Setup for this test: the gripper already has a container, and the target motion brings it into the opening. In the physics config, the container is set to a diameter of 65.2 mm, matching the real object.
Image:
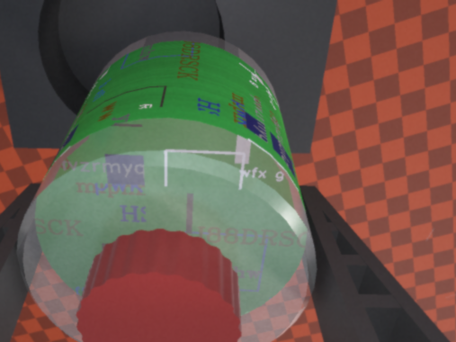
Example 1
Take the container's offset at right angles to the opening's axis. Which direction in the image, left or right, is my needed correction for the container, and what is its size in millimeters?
Left, 20.8 mm
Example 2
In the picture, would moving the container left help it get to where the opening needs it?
Yes
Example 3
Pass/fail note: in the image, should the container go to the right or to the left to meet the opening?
To the left
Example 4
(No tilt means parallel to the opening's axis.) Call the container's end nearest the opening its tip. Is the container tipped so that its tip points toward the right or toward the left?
Its tip points toward the right.
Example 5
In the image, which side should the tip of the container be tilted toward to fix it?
Left
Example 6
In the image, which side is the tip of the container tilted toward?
Right
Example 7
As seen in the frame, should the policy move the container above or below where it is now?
Above
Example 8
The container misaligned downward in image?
Yes
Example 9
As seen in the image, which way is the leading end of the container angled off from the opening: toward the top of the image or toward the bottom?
top
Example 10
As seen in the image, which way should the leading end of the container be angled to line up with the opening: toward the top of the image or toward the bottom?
bottom
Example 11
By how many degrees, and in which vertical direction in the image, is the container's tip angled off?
7° up
